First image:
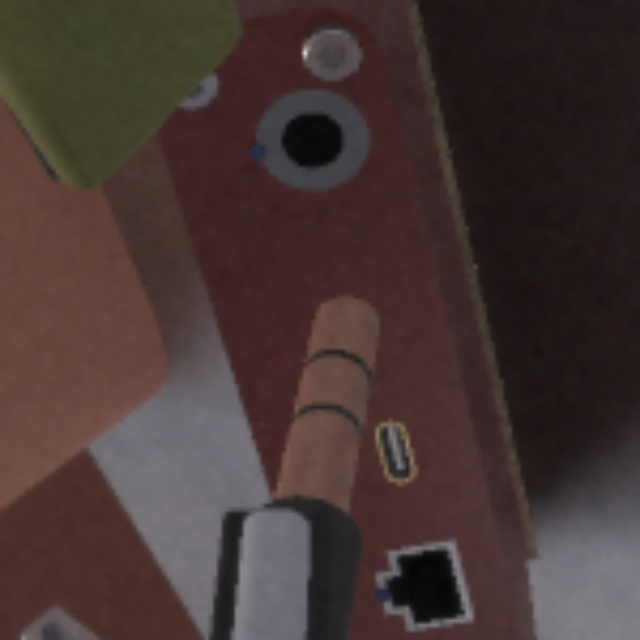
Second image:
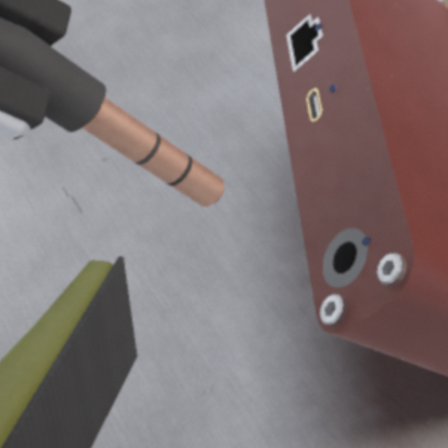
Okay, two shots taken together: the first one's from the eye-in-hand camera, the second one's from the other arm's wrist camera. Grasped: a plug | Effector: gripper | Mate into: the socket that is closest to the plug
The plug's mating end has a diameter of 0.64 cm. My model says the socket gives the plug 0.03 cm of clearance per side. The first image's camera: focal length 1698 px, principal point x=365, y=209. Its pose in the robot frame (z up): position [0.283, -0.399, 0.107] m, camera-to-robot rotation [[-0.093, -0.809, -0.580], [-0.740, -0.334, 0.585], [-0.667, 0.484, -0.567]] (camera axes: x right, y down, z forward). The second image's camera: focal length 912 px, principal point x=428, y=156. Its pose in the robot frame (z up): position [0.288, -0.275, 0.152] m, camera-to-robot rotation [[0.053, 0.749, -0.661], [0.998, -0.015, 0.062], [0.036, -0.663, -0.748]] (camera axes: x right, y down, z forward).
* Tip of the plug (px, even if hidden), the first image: x=348, y=316
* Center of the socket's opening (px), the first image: x=313, y=140
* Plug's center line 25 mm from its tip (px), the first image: x=313, y=496
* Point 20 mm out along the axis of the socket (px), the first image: x=308, y=229
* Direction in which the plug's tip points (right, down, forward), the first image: [0.11, -0.56, 0.82]
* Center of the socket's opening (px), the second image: x=344, y=257
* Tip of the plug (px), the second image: x=215, y=194
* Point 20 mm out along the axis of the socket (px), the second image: x=270, y=224
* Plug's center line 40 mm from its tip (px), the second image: x=33, y=72
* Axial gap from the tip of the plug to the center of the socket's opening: 30.0 mm
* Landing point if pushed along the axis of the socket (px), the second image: x=330, y=246
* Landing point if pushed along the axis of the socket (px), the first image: x=350, y=172
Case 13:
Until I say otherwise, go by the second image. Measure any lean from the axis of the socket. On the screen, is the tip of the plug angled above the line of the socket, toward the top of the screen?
No
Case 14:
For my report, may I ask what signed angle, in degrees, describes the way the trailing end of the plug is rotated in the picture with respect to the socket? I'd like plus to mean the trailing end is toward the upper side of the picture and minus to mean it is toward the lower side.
+8°
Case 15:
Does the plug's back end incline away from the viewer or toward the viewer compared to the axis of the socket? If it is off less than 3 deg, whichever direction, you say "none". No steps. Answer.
none
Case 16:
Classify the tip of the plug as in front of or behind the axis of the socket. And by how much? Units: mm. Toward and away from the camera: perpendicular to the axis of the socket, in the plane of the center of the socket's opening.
Behind, 5.8 mm
